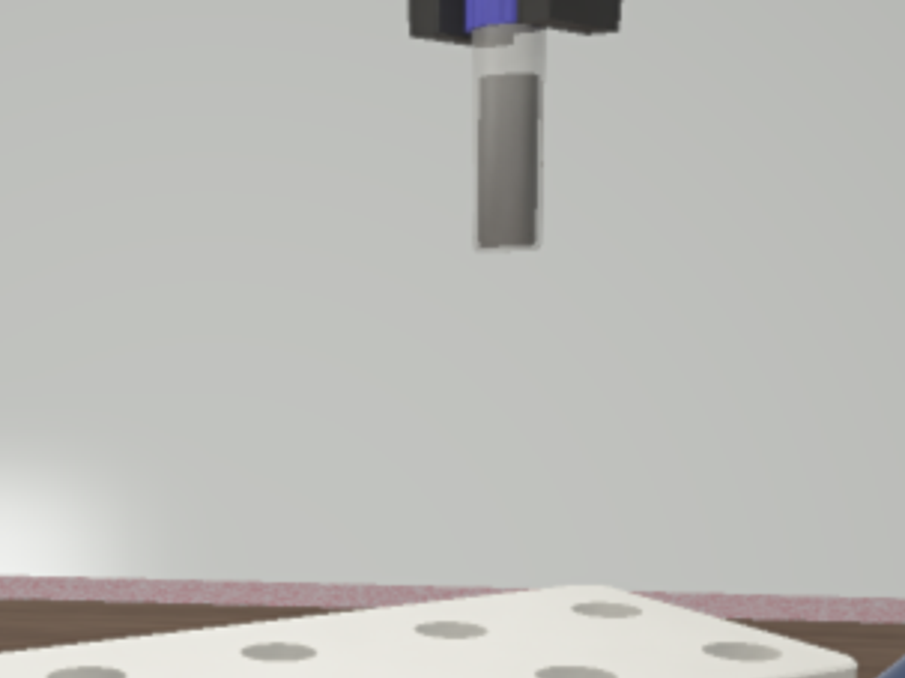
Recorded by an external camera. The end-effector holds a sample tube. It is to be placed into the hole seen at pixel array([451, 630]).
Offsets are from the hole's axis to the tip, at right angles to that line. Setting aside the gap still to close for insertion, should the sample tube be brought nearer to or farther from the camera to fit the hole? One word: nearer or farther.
nearer
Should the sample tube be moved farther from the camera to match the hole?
No
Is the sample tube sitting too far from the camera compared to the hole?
Yes
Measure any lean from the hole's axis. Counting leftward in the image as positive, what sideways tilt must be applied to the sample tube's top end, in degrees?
-2°
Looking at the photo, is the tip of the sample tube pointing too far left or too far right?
It's pointing too far right.
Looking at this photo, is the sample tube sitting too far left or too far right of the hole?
It's sitting too far right.
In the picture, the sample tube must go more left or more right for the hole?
More left
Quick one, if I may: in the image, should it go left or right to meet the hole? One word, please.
left
